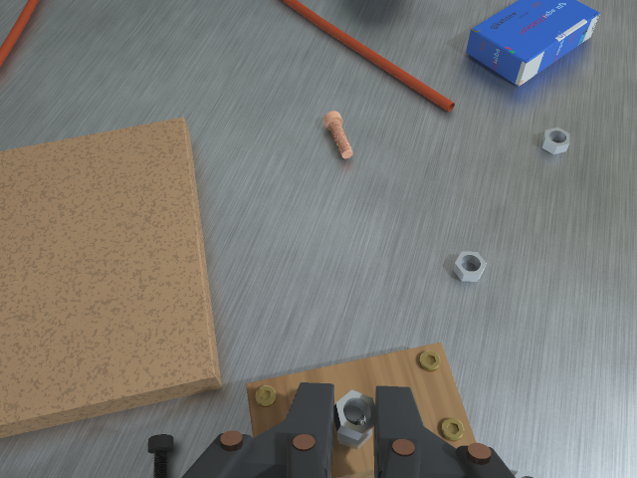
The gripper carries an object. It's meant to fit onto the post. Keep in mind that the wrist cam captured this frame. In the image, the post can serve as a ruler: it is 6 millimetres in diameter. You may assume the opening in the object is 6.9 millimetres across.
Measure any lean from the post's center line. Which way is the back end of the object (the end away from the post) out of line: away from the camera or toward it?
Away from the camera
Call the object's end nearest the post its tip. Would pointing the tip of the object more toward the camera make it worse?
Yes
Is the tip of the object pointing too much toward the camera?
Yes
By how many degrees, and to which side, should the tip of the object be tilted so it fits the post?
13° to the right
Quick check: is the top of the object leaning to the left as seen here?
No.
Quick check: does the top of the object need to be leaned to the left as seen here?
Yes.
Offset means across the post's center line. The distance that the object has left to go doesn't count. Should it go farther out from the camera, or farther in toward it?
Farther out from the camera, 3 mm.
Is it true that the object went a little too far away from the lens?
No
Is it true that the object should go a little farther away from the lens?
Yes
